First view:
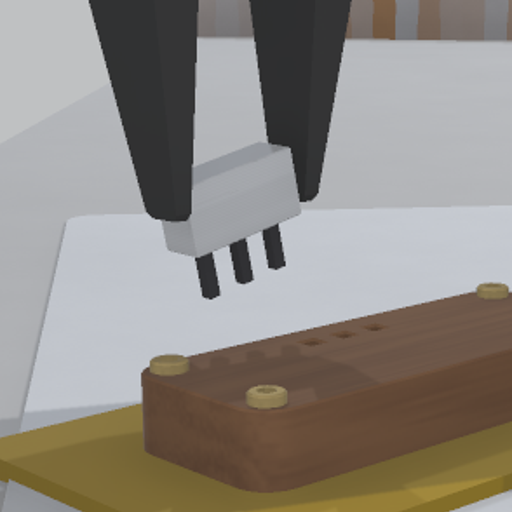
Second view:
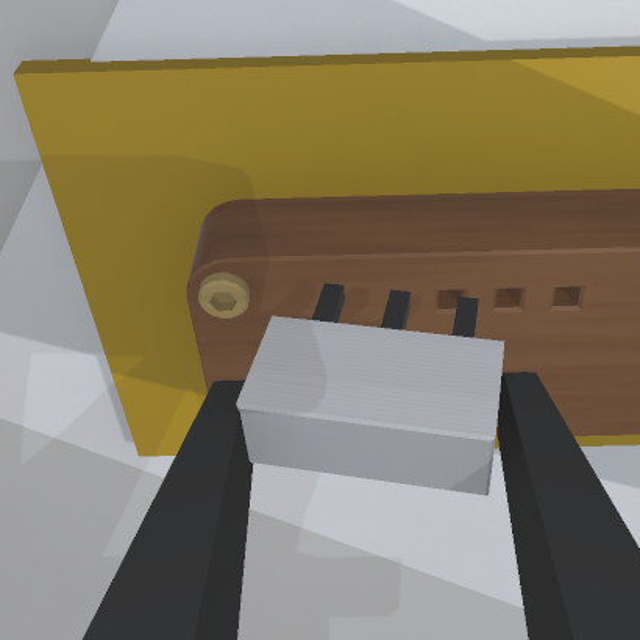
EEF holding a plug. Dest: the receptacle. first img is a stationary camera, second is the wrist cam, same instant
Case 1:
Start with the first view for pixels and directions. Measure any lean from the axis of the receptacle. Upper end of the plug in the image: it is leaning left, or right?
left
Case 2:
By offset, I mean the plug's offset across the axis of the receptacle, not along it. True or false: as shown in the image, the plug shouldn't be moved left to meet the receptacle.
True
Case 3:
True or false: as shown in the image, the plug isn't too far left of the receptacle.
False
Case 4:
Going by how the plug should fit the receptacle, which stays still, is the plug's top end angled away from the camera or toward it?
The top end is angled 8 degrees toward the camera.
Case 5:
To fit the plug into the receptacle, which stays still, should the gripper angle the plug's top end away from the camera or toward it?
Angle the top end 8 degrees away from the camera.
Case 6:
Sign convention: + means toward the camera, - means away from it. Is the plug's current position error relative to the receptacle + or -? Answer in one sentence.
The error is +.
